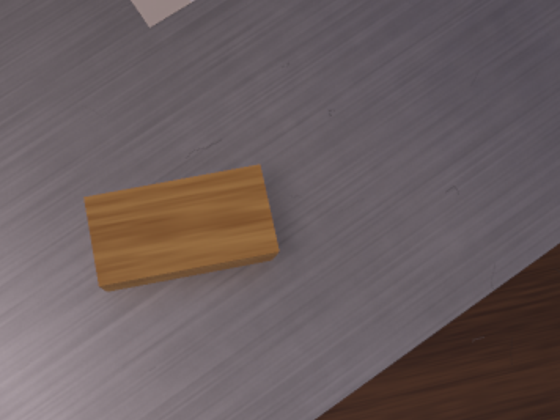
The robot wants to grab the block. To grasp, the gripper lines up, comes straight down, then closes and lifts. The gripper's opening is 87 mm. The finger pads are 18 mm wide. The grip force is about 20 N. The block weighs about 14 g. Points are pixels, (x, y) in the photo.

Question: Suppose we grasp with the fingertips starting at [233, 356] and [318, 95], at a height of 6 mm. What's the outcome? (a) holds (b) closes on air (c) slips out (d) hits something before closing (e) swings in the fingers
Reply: c
